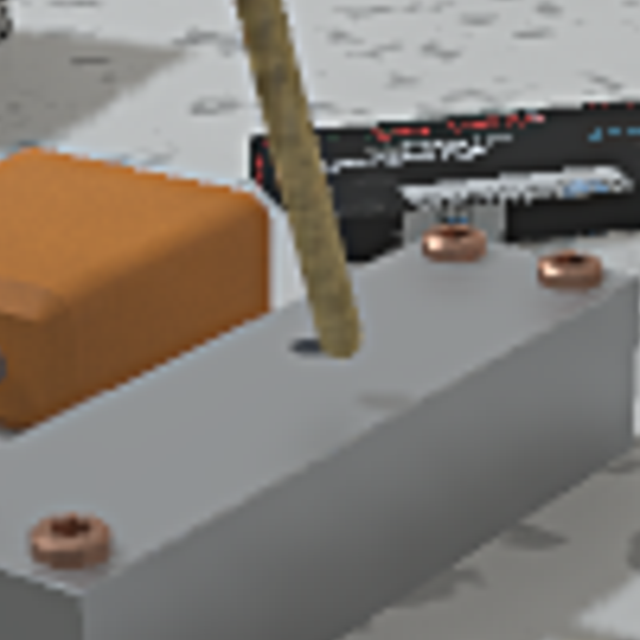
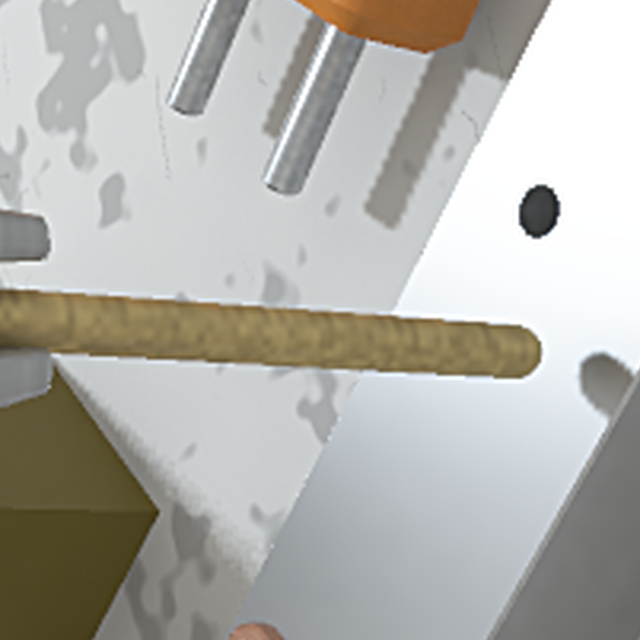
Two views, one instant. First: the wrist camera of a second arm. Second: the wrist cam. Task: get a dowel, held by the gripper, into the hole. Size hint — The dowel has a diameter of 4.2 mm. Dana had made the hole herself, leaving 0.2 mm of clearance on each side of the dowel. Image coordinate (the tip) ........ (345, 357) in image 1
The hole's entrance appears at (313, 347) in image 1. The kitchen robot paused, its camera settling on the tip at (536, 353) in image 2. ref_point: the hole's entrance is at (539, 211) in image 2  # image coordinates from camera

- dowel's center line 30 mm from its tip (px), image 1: (269, 45)
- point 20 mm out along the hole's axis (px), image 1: (314, 145)
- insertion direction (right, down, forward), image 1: [-0.01, 0.88, 0.47]
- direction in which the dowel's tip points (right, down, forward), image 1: [0.23, 0.85, 0.47]
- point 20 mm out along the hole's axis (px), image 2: (361, 179)
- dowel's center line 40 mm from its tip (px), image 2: (53, 322)
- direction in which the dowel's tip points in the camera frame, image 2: [0.89, 0.10, 0.45]
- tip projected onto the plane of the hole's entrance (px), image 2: (566, 356)
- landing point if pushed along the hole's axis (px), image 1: (345, 393)
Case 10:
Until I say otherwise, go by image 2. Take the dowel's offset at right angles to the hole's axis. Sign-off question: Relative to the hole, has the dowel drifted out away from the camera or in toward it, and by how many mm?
In toward the camera, 5 mm
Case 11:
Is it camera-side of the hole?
Yes.
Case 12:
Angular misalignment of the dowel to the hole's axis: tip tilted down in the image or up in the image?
up
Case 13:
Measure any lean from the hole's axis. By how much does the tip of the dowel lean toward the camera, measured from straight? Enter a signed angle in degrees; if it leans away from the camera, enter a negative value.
13°
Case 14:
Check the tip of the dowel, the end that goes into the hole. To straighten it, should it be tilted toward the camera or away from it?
Away from it
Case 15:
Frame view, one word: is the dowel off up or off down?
down
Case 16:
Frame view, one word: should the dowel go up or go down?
up
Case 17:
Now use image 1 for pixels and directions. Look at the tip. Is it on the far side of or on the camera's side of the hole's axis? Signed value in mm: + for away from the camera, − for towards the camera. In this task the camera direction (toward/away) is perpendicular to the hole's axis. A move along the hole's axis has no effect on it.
-12
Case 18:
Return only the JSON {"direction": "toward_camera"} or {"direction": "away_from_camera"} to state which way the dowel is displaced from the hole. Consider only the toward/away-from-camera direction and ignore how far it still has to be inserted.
{"direction": "toward_camera"}
